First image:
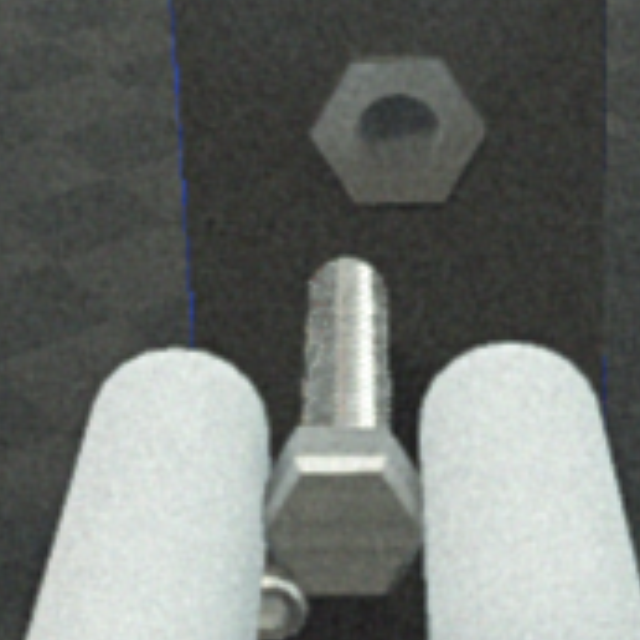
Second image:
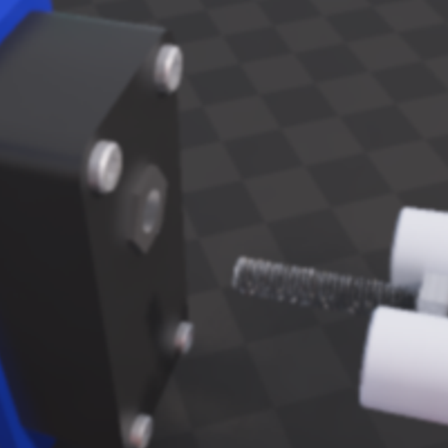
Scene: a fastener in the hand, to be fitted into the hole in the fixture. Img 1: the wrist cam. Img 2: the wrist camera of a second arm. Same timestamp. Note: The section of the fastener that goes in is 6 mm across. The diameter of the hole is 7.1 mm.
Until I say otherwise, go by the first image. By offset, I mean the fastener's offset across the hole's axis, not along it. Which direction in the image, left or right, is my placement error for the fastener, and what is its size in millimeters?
Left, 4.2 mm
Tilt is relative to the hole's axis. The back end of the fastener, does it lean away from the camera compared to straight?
No
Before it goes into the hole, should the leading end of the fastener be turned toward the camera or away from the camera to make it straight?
toward
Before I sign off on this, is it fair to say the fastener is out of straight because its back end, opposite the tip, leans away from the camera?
No
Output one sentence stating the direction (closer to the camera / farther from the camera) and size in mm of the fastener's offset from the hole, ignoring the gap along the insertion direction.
The fastener is 5.7 mm farther from the camera.
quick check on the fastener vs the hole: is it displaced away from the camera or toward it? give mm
away from the camera, 5.7 mm
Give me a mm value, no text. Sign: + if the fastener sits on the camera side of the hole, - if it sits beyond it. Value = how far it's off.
-5.7
